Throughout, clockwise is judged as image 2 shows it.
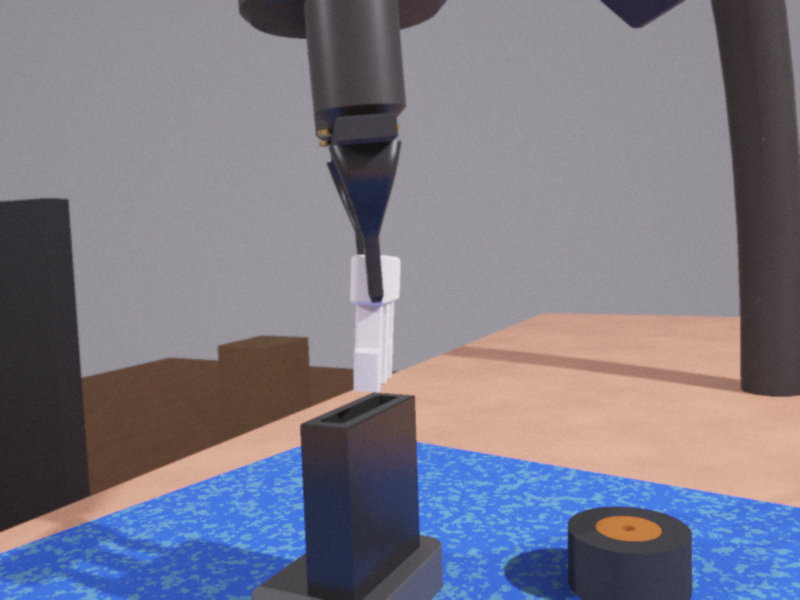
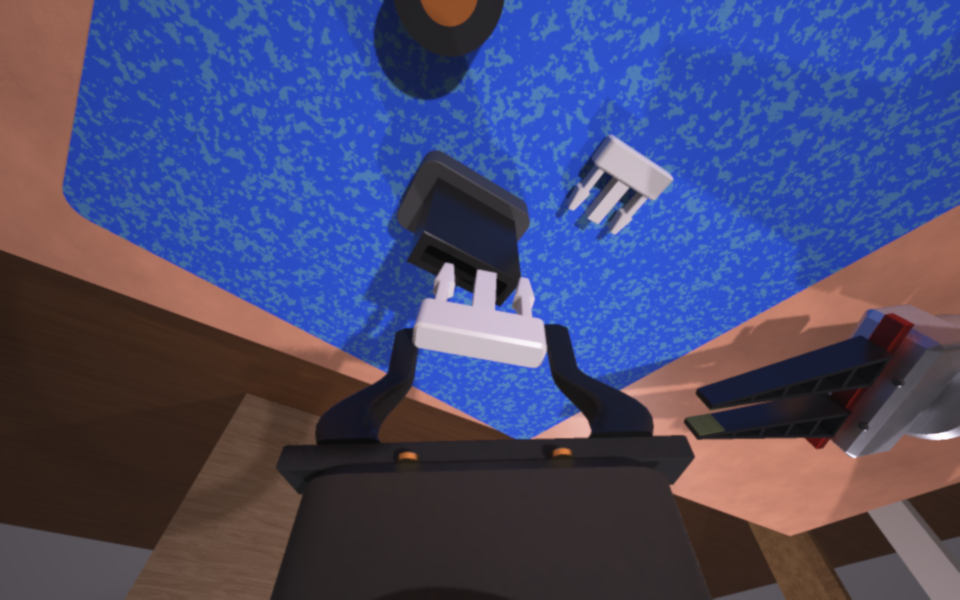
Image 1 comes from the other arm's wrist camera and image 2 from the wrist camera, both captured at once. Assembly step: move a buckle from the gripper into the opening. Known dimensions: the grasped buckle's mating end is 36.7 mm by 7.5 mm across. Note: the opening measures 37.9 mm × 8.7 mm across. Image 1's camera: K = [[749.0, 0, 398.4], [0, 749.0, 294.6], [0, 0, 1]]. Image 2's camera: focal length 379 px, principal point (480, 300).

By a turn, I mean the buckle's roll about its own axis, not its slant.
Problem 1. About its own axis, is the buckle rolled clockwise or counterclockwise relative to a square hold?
Clockwise
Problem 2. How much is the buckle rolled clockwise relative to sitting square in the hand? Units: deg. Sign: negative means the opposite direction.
12
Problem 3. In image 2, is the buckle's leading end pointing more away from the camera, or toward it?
Away
